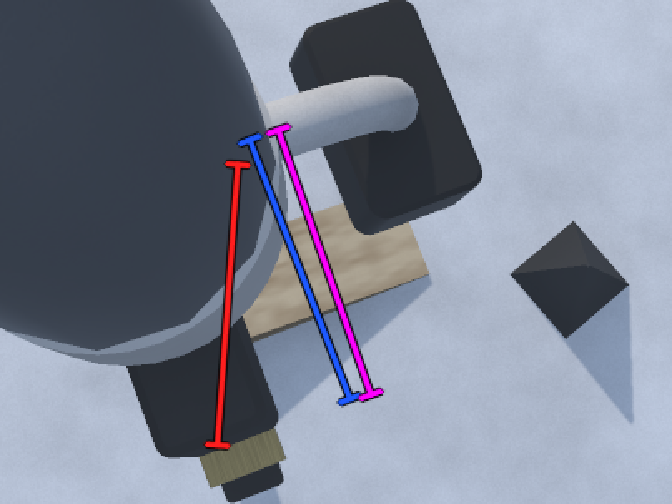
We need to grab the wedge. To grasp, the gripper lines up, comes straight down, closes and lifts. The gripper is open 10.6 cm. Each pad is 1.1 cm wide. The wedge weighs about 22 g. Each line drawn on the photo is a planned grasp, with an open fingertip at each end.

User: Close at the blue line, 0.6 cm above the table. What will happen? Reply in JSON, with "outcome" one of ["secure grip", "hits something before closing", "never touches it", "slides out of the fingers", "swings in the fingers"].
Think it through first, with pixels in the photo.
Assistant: Open fingertips: [249, 139] and [350, 398]
Way in: clear.
The fingers overlap it by 1.1 cm from their tips.
Width at the pads: 3.6 cm
Once gripped, the pads press on it head-on.
Weight: about 22 g
Center of mass: [296, 272], 0.1 cm horizontally from the middle of where it's gripped
The pads can hold that.
Answer: {"outcome": "secure grip"}
